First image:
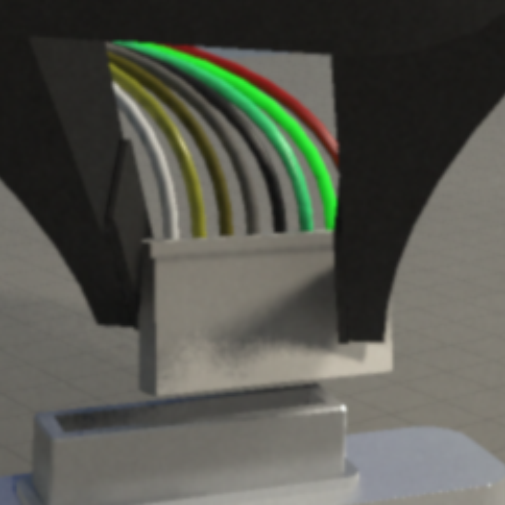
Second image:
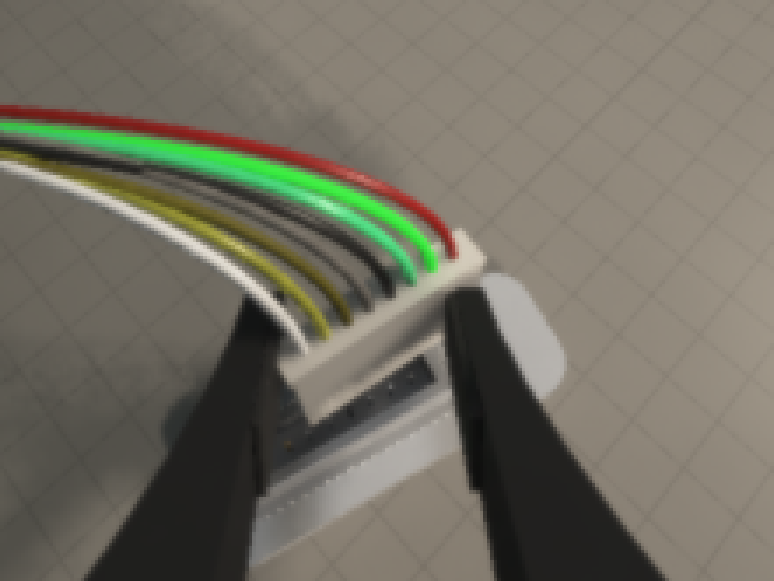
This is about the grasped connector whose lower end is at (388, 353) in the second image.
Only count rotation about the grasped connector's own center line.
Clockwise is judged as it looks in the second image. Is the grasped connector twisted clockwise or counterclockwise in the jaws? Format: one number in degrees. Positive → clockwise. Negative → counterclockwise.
-31
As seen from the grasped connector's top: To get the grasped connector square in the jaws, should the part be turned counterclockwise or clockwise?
Clockwise
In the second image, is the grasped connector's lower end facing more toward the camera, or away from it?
Away
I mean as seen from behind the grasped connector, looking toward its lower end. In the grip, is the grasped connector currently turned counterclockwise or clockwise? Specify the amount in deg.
31° counterclockwise
